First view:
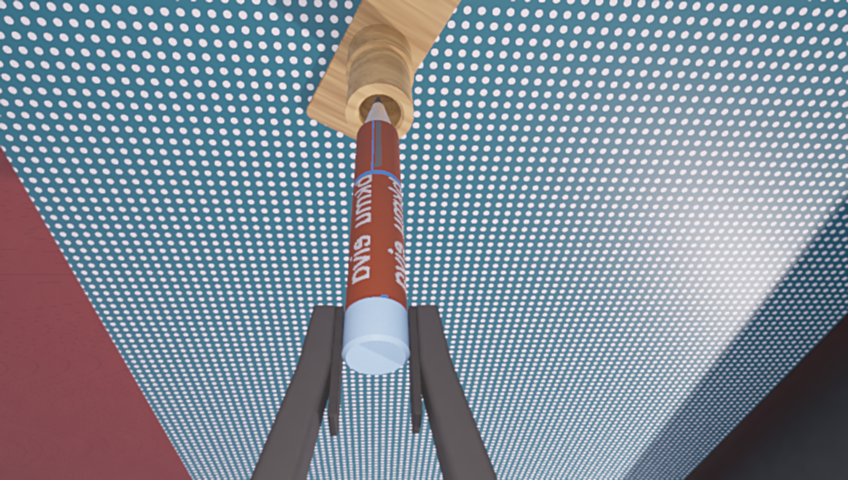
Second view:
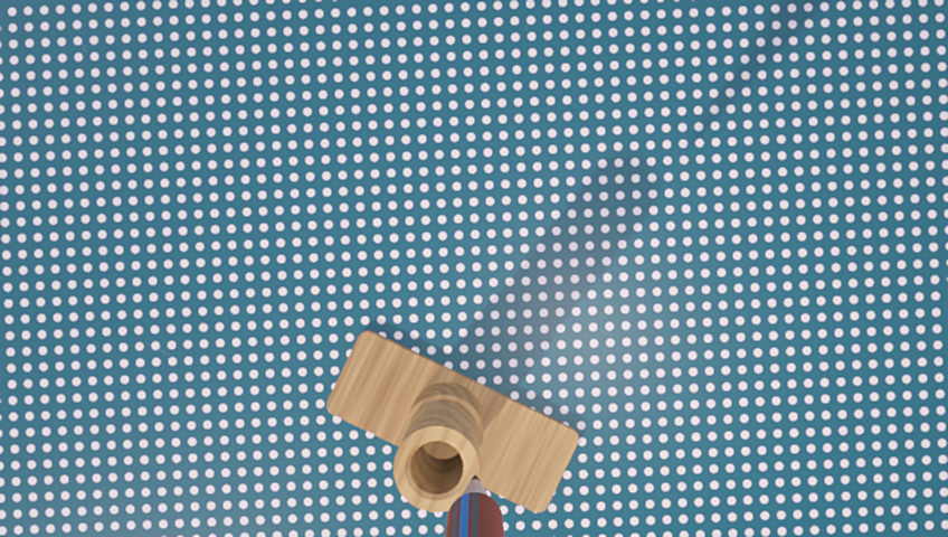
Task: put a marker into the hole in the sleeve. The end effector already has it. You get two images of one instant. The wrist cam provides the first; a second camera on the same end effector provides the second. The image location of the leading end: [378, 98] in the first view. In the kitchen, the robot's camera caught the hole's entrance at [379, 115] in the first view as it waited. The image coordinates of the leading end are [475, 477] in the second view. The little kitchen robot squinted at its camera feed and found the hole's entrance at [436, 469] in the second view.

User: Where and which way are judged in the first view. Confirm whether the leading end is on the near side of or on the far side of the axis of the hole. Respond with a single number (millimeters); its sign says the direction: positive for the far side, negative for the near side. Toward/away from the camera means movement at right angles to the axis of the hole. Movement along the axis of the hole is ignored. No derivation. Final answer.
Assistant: -14.7
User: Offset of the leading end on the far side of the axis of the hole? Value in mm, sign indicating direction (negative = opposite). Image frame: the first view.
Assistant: -14.7
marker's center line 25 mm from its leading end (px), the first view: [377, 128]
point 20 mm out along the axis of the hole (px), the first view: [379, 137]
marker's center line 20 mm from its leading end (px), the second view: [475, 501]
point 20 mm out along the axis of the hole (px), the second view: [432, 490]
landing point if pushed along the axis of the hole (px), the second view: [475, 465]
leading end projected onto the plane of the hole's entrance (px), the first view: [378, 86]
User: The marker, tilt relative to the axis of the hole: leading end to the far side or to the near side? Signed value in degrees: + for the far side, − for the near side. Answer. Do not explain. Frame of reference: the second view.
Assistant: 0
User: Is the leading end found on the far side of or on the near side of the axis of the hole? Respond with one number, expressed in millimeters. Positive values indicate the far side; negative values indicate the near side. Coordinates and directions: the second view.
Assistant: -3.0
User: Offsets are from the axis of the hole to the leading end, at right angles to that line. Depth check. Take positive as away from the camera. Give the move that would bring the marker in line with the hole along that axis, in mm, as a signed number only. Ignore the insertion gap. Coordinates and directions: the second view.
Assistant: +3.0
